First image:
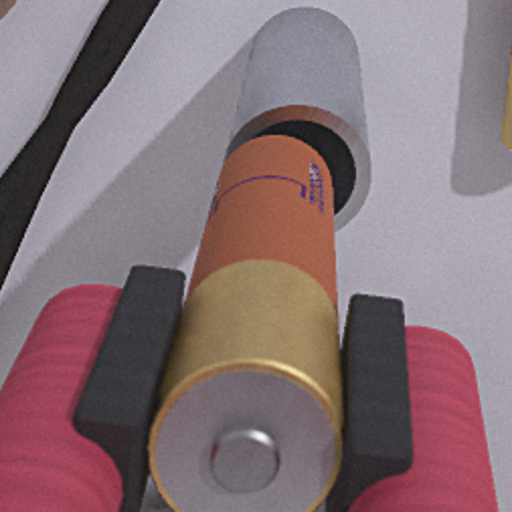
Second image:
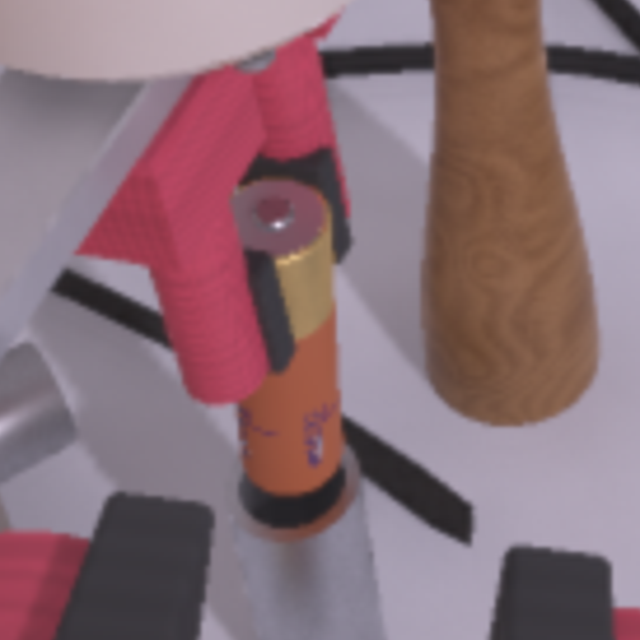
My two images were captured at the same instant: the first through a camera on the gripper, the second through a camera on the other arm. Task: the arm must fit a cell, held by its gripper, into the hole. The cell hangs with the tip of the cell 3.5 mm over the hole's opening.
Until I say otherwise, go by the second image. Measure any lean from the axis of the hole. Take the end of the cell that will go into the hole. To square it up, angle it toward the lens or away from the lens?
Toward the lens

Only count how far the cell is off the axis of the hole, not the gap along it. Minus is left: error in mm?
0.9 mm

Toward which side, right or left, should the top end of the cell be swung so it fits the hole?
left

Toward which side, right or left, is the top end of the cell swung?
right

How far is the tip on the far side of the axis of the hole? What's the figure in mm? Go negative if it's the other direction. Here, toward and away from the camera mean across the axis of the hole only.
+2.6
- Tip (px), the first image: (274, 188)
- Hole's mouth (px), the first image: (297, 174)
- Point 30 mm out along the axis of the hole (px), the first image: (288, 310)
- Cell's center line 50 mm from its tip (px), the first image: (245, 452)
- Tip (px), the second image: (292, 452)
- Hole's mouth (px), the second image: (292, 482)
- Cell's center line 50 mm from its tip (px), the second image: (273, 217)
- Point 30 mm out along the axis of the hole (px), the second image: (264, 347)
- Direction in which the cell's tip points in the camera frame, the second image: [-0.05, 0.78, 0.63]
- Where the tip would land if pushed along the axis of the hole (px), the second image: (295, 466)
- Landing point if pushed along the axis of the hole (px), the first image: (276, 176)

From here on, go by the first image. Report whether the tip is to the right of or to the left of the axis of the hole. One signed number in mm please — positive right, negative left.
-2.6

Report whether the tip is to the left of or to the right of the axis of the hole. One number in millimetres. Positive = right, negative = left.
-2.6

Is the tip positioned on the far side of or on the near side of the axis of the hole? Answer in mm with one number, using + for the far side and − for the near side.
+0.5
